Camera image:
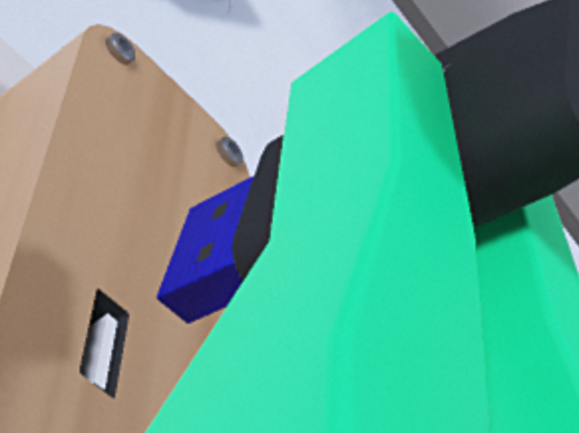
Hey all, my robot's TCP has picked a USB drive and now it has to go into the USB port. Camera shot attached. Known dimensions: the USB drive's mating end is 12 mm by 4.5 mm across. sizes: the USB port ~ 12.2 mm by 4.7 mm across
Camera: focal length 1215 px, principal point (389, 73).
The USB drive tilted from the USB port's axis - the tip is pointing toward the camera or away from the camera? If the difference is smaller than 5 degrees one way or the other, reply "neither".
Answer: Away

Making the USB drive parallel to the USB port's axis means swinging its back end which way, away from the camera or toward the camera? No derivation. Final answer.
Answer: Away

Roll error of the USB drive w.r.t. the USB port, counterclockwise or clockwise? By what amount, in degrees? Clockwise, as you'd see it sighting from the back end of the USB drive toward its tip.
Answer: 0 degrees

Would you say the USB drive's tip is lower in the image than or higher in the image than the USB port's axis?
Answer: Higher

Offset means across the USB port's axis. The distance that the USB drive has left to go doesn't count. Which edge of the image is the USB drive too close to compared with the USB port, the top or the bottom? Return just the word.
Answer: top

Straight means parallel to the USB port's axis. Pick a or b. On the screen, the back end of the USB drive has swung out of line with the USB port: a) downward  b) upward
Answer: a

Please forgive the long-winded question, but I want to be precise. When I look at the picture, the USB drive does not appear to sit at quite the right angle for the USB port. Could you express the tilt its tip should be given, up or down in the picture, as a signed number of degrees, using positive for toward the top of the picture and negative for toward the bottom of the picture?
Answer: -7°
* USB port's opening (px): (105, 341)
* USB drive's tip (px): (188, 264)
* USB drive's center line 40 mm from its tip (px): (523, 104)
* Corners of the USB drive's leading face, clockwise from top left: (188, 207), (219, 233), (187, 326), (153, 299)
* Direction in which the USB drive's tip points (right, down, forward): [-0.77, 0.41, 0.49]
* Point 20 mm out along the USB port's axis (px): (260, 234)
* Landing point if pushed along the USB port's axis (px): (109, 319)
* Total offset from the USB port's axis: 3 mm
